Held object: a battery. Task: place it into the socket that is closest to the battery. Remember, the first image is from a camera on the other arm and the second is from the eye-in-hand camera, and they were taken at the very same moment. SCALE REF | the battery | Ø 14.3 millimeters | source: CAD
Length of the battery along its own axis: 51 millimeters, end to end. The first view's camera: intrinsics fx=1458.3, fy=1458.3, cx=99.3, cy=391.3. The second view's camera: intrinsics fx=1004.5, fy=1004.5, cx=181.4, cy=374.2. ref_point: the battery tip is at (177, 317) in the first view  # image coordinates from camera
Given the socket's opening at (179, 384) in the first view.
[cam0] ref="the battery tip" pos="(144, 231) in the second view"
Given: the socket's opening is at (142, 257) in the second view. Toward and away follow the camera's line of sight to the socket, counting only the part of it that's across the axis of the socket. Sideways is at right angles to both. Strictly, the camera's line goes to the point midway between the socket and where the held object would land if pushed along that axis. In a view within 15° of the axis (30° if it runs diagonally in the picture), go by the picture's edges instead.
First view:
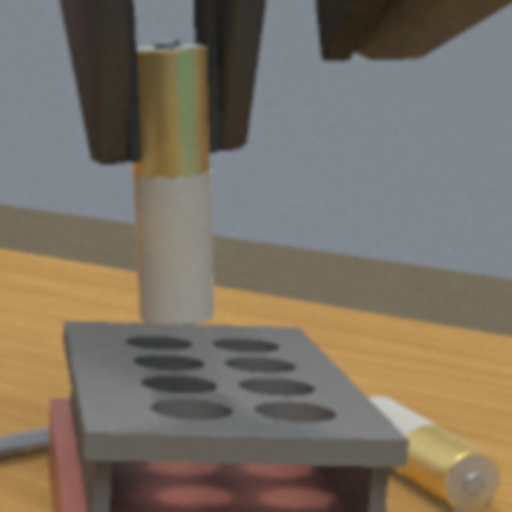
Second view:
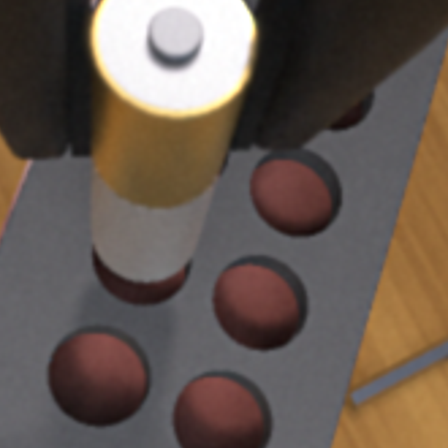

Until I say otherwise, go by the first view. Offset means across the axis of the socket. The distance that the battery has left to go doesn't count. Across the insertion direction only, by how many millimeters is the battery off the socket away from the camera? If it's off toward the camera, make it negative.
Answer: -1.4 mm
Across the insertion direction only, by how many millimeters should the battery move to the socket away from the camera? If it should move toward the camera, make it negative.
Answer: +1.4 mm
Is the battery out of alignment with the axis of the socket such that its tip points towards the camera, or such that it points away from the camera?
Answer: away
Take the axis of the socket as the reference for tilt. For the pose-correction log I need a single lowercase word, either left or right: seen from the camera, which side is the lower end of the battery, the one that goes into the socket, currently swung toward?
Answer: right
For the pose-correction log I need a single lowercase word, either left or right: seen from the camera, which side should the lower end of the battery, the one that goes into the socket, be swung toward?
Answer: left
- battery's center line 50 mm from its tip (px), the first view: (166, 47)
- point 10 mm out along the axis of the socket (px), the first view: (182, 333)
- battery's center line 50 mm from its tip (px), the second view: (174, 38)
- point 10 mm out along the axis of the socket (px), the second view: (153, 234)
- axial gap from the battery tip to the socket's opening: 13.4 mm
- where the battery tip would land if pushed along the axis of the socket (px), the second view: (130, 261)
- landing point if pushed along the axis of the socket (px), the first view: (173, 385)
